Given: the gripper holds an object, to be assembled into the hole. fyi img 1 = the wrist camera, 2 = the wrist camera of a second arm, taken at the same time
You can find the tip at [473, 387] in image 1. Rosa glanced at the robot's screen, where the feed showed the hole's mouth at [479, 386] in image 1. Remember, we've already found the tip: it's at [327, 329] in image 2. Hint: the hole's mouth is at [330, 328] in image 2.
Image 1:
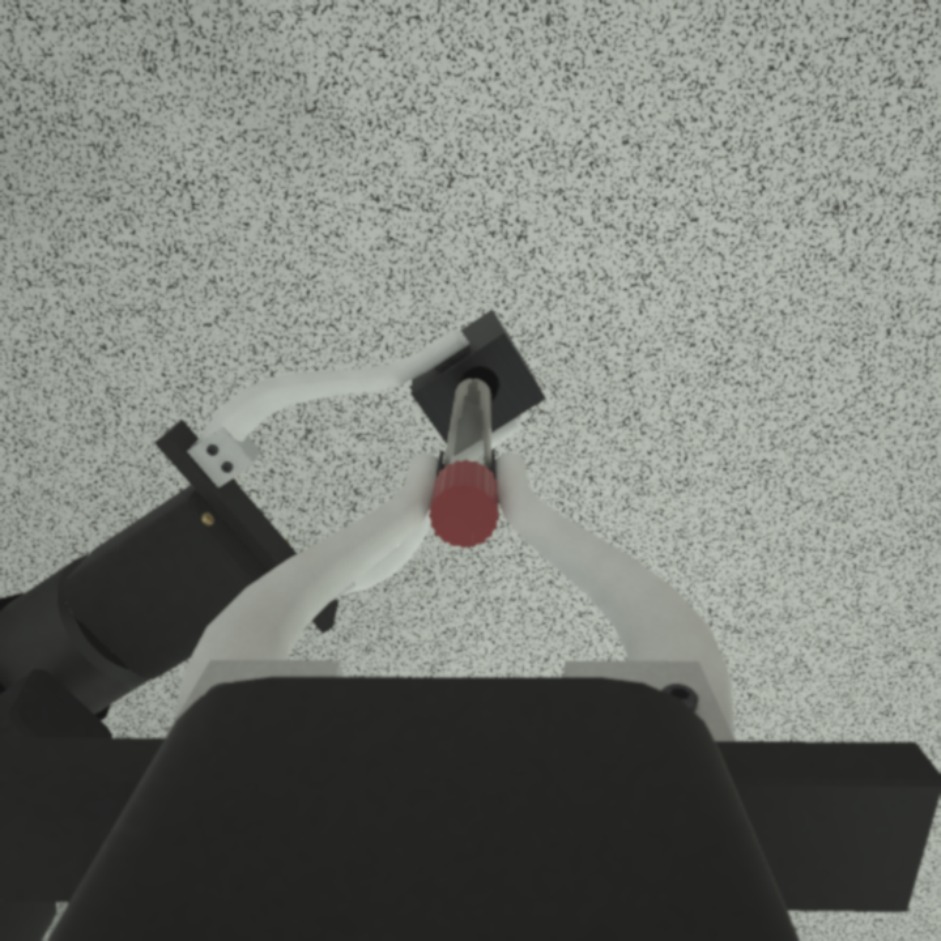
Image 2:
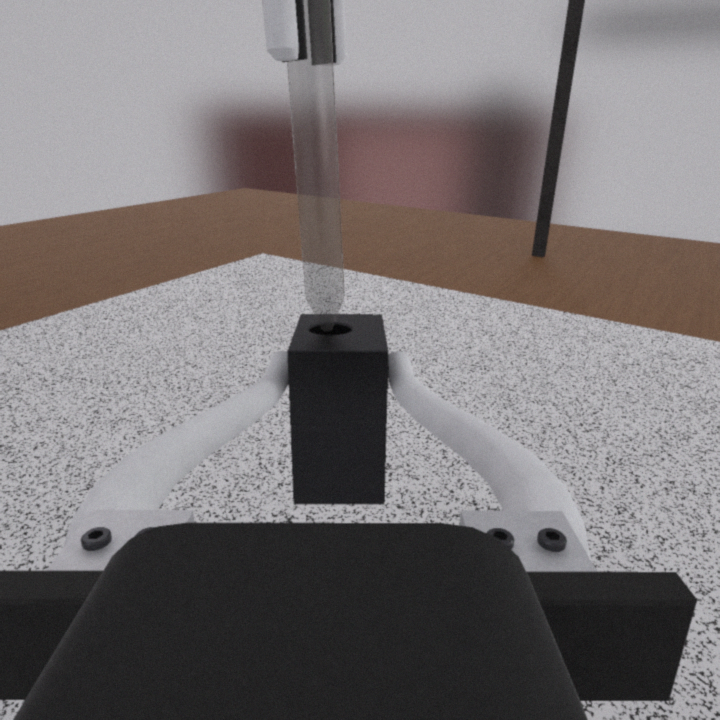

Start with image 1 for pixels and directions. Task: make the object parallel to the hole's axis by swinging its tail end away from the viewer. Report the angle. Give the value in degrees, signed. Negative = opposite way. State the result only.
1.1
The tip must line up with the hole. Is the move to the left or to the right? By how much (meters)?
0.0021 m right
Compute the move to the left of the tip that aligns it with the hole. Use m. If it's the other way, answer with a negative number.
-0.0021
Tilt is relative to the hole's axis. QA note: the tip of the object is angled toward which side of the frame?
Right
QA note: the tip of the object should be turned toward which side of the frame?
Left
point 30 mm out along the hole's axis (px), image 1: [485, 412]
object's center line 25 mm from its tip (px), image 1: [471, 408]
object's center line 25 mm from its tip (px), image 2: [322, 248]
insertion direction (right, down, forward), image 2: [0.00, 0.94, 0.33]
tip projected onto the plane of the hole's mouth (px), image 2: [327, 330]
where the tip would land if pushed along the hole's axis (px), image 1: [473, 387]
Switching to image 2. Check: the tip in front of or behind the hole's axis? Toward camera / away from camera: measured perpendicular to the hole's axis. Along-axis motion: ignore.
in front
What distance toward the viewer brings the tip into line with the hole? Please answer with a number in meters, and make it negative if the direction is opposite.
-0.0018
